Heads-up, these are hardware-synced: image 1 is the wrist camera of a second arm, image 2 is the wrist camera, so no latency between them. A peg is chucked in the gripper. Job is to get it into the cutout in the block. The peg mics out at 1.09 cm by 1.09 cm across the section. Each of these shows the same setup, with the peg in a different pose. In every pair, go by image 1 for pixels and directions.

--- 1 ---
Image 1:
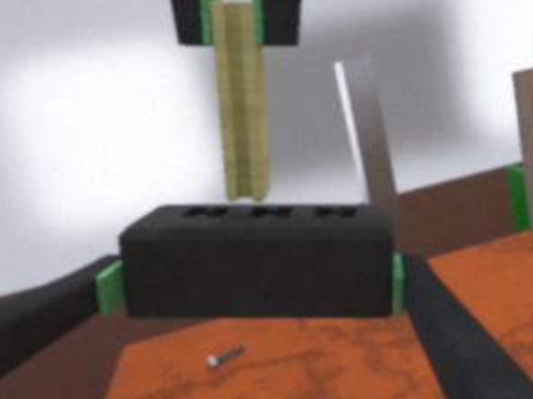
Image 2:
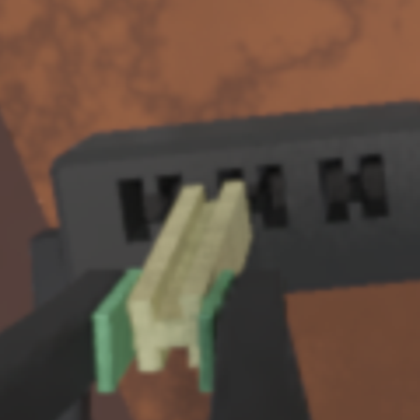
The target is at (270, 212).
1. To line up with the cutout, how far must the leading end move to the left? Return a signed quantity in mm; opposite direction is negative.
-6.0
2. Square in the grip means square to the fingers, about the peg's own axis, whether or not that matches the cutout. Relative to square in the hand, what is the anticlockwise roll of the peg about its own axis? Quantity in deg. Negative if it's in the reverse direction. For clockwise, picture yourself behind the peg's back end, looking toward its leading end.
+5
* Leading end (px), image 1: (249, 196)
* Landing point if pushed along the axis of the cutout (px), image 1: (250, 212)

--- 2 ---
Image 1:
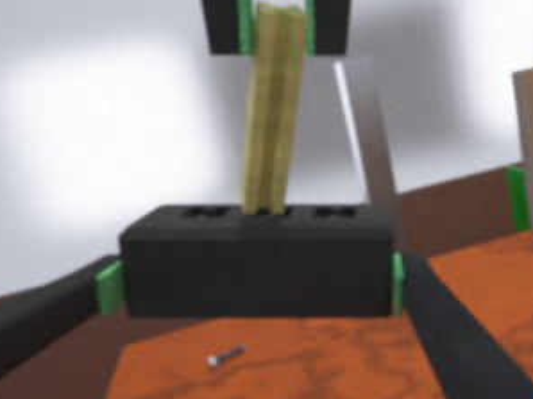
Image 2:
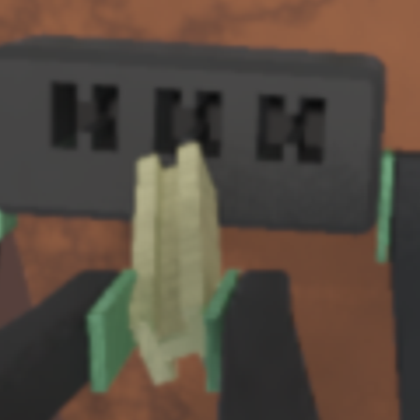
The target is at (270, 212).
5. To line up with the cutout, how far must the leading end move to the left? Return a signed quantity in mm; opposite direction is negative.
-2.6
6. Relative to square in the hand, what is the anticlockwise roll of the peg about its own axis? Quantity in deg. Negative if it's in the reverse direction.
+14
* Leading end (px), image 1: (260, 205)
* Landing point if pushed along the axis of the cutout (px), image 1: (261, 219)

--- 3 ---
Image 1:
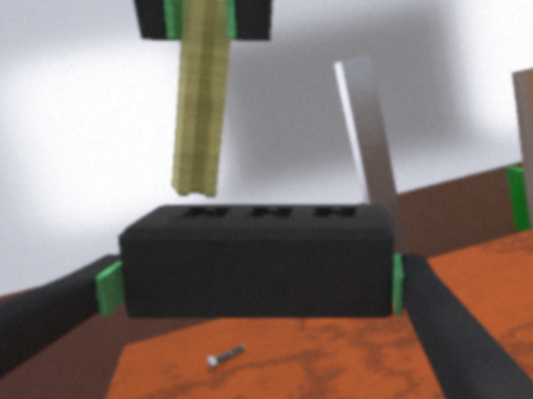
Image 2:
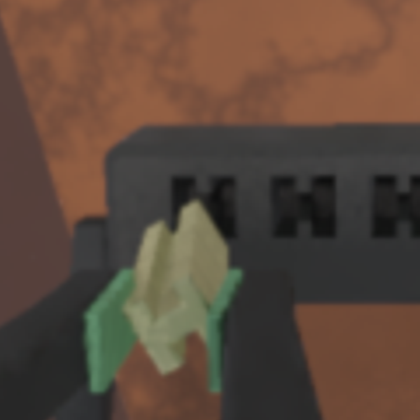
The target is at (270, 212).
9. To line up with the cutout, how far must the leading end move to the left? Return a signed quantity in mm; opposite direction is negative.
-21.9
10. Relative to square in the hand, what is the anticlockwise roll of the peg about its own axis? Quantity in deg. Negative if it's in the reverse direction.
+29
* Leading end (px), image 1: (192, 193)
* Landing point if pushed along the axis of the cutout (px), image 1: (194, 215)
